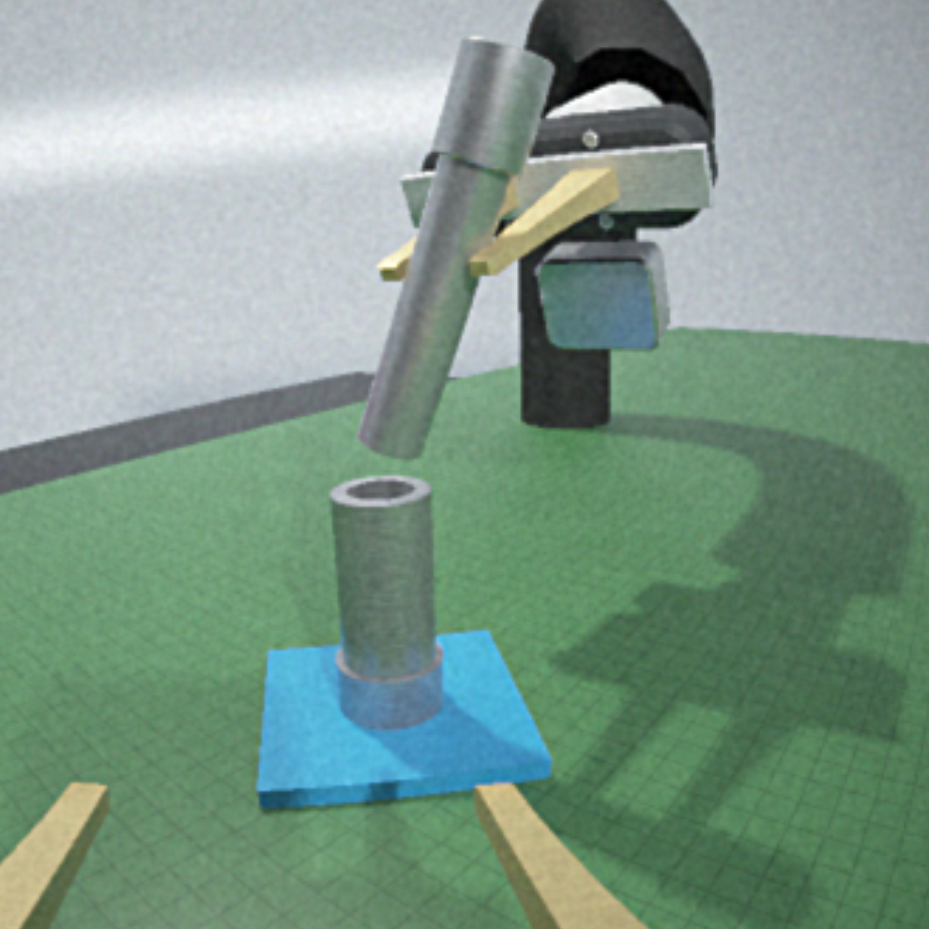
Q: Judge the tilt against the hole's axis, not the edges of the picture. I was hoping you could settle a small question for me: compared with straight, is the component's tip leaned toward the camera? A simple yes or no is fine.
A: No
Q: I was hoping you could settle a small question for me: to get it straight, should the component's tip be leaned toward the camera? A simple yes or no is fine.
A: Yes
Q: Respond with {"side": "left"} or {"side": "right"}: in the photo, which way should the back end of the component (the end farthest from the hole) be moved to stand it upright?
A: {"side": "left"}
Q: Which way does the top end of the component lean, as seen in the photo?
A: Right
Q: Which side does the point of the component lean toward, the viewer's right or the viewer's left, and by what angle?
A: The viewer's left, 20.0°
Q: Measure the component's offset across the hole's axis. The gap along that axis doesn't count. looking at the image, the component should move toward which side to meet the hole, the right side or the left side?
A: the left side
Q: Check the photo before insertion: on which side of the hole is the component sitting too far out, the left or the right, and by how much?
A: The right, 3 mm
